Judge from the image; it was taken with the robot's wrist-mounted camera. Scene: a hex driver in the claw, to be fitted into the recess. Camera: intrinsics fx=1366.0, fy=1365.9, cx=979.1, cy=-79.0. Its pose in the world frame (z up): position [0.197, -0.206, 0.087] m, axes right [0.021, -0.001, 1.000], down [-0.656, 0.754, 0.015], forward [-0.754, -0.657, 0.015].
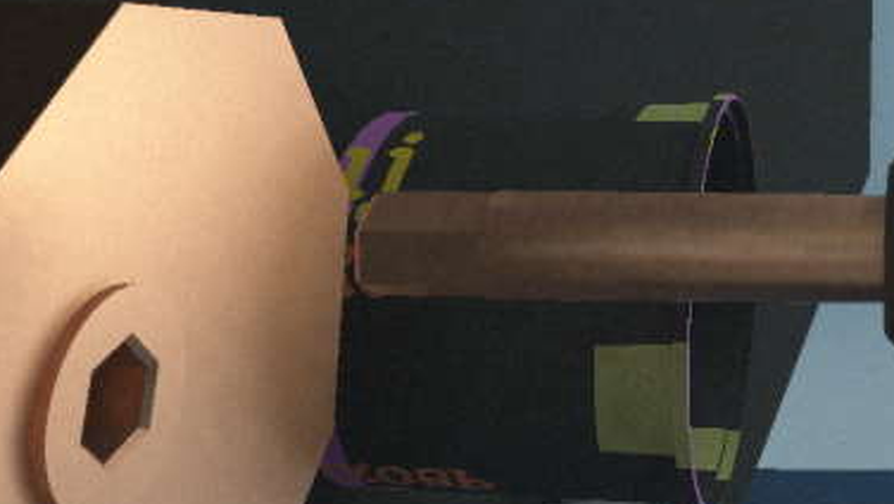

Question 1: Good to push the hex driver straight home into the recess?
No. Roll the hex driver 18 degrees clockwise, as seen from its rear end. Move the hex driver 1.2 cm down in the image and 0.1 cm towards the camera. Then guide it straight in.
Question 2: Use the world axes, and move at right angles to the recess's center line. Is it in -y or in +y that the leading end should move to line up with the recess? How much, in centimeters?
1.2 cm +y
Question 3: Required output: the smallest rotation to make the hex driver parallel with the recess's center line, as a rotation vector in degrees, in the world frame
[0, 0, 0]
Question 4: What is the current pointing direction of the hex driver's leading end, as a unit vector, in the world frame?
[0.00, 0.00, -1.00]
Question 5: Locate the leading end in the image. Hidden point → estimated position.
(372, 243)
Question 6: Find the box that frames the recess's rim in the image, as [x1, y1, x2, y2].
[86, 344, 153, 461]
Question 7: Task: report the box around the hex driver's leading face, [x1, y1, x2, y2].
[355, 199, 389, 286]
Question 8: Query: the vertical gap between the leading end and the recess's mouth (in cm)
1.7
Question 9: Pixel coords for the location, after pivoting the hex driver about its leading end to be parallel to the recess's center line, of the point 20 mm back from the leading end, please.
(618, 245)
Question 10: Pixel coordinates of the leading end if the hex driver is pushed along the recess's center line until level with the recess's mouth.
(159, 240)
